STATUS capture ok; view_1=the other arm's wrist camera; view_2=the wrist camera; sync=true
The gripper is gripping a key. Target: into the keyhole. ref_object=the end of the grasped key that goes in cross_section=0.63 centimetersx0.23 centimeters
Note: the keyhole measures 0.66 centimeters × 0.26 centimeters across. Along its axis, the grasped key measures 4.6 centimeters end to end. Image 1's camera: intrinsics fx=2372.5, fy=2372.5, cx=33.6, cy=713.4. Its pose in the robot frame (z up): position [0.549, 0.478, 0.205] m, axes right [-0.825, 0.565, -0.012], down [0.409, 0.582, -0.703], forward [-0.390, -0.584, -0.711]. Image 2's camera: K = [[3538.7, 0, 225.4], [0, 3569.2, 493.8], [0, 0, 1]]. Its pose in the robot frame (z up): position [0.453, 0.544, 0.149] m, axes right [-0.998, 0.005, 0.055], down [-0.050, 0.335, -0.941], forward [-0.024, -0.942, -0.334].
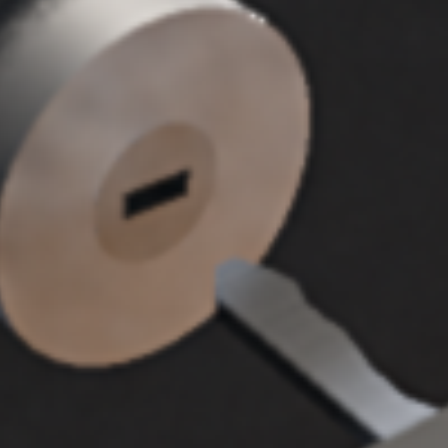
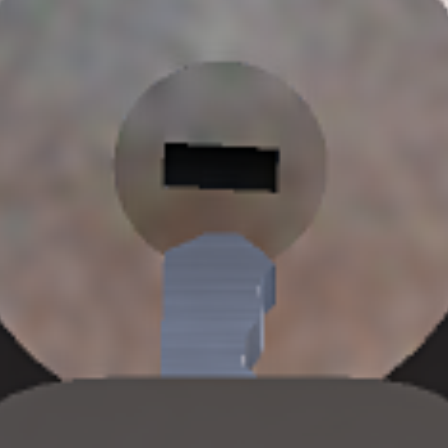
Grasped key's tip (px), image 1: (224, 272)
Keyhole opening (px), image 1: (156, 193)
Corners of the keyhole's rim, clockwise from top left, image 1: (123, 193), (189, 167), (188, 194), (122, 220)
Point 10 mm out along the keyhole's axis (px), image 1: (231, 252)
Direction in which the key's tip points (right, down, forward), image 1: [-0.57, -0.62, 0.55]
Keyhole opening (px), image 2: (220, 167)
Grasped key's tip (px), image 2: (221, 254)
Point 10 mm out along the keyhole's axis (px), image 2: (220, 213)
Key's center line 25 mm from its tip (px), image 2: (224, 420)
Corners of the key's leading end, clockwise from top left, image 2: (204, 234), (239, 234), (239, 273), (204, 273)
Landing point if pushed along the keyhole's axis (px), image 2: (222, 211)
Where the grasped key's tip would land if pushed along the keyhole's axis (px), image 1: (157, 220)
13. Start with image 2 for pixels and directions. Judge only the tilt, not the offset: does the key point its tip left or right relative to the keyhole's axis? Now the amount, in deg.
0 degrees
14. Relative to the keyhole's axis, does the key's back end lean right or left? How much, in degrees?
0 degrees
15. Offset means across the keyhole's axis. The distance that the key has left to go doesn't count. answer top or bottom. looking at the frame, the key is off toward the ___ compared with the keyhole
bottom
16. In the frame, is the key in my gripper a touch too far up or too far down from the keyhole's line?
down
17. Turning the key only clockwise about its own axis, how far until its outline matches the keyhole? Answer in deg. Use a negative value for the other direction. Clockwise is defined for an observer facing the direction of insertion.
3
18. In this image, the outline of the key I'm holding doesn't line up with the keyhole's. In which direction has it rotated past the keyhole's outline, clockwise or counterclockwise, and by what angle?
Counterclockwise, 3°.
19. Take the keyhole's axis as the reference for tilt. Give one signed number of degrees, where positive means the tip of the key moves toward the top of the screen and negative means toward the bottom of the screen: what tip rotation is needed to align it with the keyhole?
-3
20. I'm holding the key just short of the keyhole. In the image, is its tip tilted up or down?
Up
